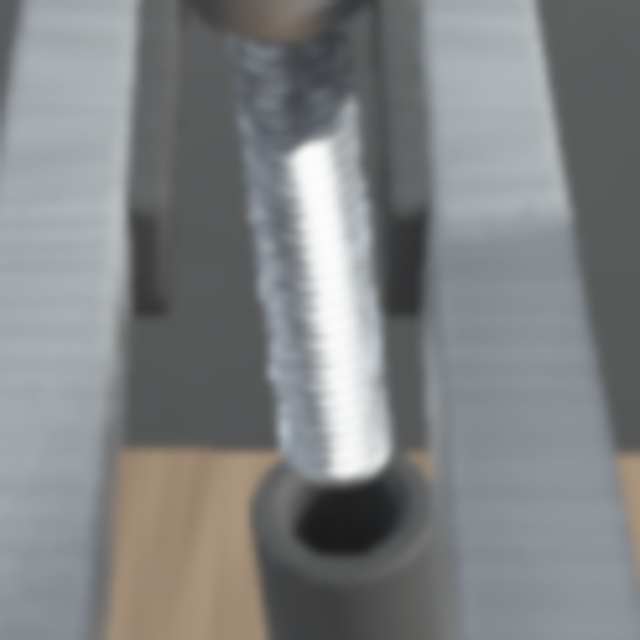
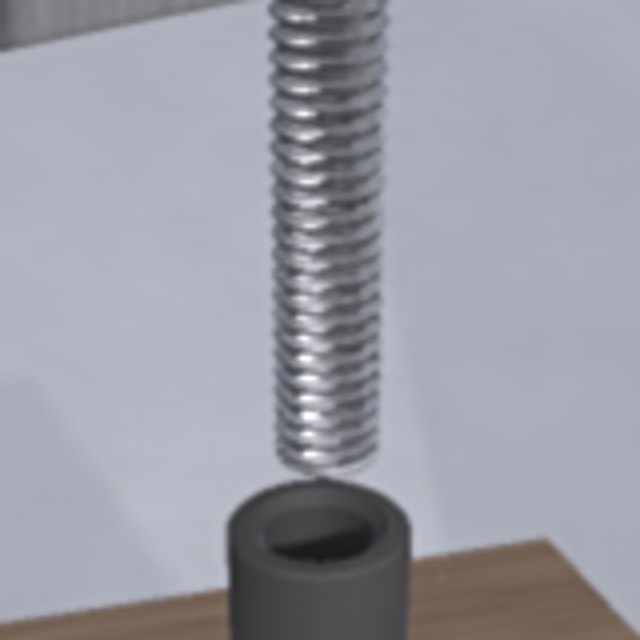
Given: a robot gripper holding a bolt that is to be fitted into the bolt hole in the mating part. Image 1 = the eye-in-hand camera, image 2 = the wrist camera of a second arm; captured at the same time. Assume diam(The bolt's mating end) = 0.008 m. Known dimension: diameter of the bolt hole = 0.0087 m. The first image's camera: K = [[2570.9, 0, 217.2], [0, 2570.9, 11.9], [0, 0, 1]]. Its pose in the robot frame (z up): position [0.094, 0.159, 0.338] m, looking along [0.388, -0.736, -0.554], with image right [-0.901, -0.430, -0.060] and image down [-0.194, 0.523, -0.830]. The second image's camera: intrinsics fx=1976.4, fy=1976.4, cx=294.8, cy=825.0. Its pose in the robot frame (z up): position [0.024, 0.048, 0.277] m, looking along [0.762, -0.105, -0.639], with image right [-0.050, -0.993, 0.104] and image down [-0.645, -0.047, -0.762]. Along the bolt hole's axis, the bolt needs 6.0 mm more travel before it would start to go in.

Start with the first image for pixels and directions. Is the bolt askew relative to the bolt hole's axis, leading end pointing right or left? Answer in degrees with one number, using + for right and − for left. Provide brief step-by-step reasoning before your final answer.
Leading end at (336, 446)
30 mm back along its center line: (302, 152)
If it were straight, that would be at (306, 152)
The difference has a component of 3.8 px left
At about 14.85 px/mm, that's 3.8 / 14.85 = 0.3 mm
Its rear end leans asin(0.3 / 30) = 1° that way, so its leading end points right
Answer: +1
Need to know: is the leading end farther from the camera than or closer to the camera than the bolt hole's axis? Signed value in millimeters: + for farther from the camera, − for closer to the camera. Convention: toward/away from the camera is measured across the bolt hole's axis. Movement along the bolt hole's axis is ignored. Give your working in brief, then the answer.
The first image: leading end at (336, 446), bolt hole at (342, 505)
The second image: leading end at (326, 453), bolt hole at (319, 524)
Let g be the gap along the axis, d the offset away from the first image's camera, and s the offset to the right in the first image
s ≈ 0.0 mm
In the first image it looks 4.3 mm out along the axis: 0.64 g + 0.77 d = 4.3
In the second image it looks 0.6 mm across the axis (right is positive): 0.86 d + 0.52 s = 0.6
Solving: g = 5.9 mm, d = 0.7 mm
Answer: +0.7
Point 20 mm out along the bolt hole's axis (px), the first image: (323, 324)
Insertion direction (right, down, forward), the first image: [0.10, 0.77, 0.64]
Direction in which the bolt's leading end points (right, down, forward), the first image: [0.11, 0.77, 0.63]
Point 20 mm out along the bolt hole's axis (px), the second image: (319, 279)
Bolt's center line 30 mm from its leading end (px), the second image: (328, 43)
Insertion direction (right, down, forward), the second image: [0.01, 0.76, 0.65]
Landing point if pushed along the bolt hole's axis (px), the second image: (326, 522)
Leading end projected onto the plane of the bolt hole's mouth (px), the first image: (342, 498)
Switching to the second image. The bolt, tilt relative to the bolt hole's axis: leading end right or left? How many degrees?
0°
